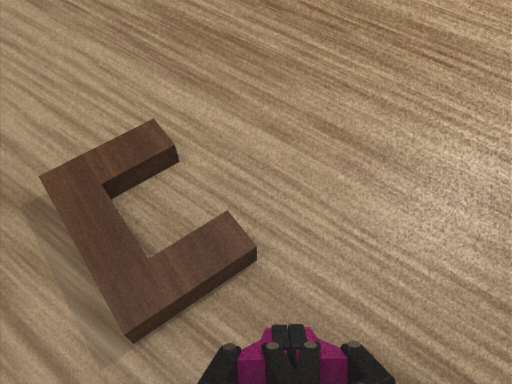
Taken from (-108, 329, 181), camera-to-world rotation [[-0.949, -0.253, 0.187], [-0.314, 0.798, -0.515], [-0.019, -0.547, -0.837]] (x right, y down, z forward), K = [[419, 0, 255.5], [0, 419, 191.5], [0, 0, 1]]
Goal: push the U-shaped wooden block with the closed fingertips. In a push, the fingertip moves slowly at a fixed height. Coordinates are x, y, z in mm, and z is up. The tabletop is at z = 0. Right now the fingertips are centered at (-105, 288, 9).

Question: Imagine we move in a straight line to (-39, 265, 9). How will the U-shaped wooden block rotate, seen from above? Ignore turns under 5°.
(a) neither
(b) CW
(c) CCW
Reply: a
